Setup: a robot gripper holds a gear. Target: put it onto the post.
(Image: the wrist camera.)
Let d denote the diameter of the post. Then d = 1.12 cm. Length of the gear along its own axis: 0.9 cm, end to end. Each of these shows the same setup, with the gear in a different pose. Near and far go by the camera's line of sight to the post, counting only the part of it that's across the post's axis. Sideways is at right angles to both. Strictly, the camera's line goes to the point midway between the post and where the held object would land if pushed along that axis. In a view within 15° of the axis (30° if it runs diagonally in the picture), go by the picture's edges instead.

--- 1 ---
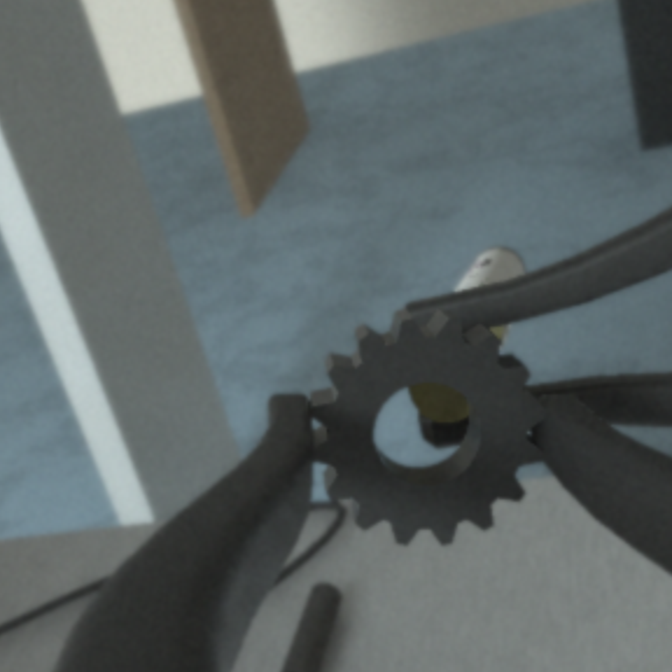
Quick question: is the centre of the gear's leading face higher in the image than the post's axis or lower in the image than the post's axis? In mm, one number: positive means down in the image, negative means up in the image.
+3.8

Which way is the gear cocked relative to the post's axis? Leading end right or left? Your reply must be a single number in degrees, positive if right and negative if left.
-14

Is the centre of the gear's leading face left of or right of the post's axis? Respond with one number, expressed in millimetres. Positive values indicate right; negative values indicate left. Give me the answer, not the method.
-3.1
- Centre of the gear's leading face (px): (419, 418)
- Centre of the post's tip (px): (445, 385)

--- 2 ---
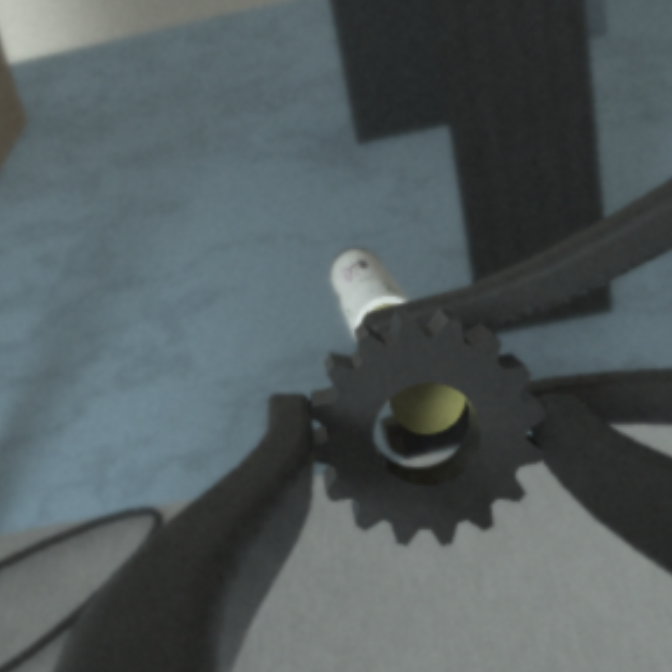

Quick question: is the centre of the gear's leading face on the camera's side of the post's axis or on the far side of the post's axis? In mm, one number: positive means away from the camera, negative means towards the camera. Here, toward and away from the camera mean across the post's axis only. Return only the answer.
+1.5

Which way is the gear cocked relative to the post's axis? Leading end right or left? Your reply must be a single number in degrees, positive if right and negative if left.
0

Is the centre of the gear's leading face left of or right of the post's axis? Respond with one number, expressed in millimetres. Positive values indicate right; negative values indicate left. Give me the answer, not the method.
-2.5
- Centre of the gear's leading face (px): (419, 418)
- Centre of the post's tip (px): (427, 396)
